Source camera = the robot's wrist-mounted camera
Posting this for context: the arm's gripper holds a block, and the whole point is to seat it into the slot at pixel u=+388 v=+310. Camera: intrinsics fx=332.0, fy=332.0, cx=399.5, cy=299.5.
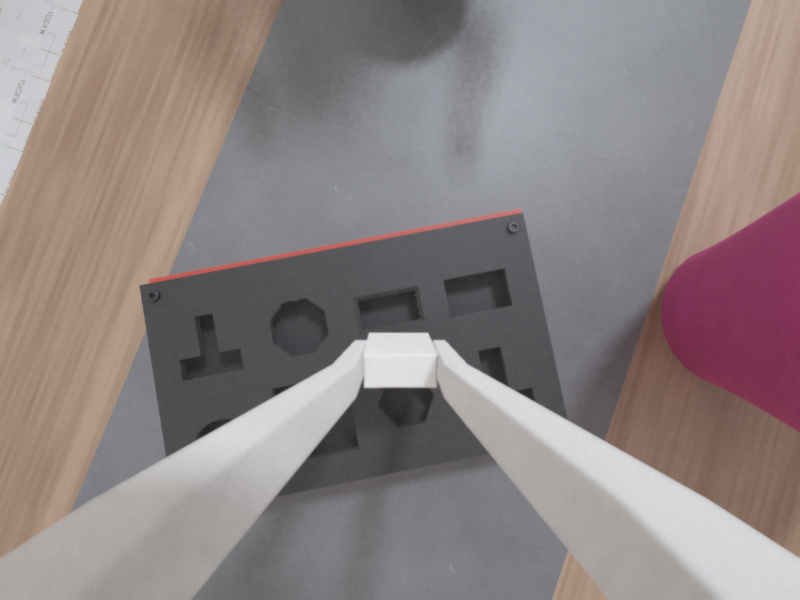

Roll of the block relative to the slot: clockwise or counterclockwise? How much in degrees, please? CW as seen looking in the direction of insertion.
11° clockwise
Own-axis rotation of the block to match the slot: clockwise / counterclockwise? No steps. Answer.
counterclockwise
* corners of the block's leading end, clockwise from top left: [370, 334], [425, 333], [425, 357], [371, 357]
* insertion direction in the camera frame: [-0.01, 0.05, 1.00]
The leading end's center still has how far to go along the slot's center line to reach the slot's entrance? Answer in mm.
Can't tell exactly when looking along the axis: roughly 1 to 15 mm. A side view would help.
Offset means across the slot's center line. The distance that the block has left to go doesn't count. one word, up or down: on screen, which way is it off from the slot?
down
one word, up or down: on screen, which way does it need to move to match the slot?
up
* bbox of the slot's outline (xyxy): [357, 289, 420, 330]
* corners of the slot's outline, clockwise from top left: [357, 301], [415, 289], [420, 318], [362, 330]
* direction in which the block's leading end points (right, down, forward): [-0.03, -0.14, 0.99]
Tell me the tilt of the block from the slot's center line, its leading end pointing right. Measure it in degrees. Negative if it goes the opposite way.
-1
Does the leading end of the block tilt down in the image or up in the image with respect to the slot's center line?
up
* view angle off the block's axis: 16°
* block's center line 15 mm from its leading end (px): [399, 357]
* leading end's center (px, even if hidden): [398, 345]
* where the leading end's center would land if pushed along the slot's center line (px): [398, 345]
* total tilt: 11°
